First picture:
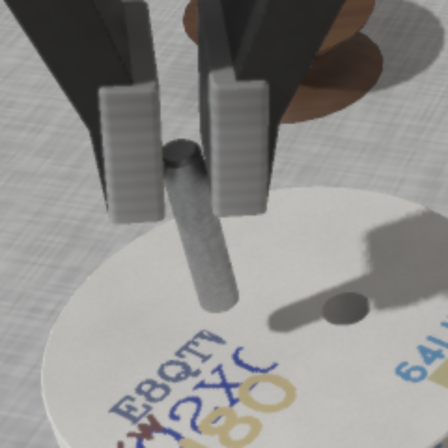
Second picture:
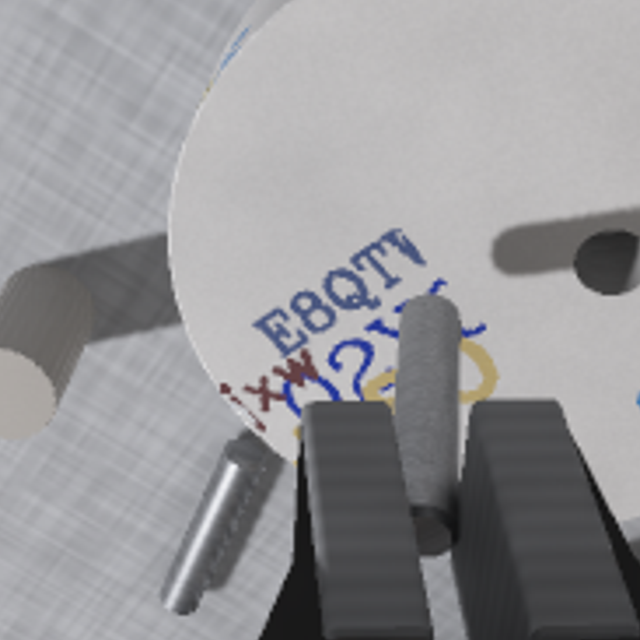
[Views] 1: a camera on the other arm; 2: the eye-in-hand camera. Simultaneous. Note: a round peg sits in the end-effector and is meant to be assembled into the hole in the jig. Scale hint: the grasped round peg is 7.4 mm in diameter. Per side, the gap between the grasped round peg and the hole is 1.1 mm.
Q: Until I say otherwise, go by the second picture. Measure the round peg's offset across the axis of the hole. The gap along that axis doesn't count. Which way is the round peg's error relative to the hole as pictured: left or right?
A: Left
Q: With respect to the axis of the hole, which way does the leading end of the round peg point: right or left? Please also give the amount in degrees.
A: Right, 1°
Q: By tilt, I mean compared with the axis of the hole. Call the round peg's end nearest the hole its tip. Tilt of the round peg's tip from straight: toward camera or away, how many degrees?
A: Toward, 5°
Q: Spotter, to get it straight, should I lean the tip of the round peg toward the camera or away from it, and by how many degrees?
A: Away from the camera, 5°
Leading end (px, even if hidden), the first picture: (220, 301)
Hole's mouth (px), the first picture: (346, 308)
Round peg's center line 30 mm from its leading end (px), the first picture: (186, 181)
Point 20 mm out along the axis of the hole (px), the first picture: (331, 229)
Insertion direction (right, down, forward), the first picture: [0.03, 0.74, 0.67]
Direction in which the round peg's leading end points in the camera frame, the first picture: [0.01, 0.69, 0.73]
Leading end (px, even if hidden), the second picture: (430, 314)
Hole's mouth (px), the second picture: (612, 262)
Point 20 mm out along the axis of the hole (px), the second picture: (633, 349)
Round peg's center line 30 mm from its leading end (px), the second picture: (424, 486)
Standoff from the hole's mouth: 11.0 mm
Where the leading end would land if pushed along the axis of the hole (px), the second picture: (431, 270)
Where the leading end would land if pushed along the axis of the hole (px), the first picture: (231, 344)
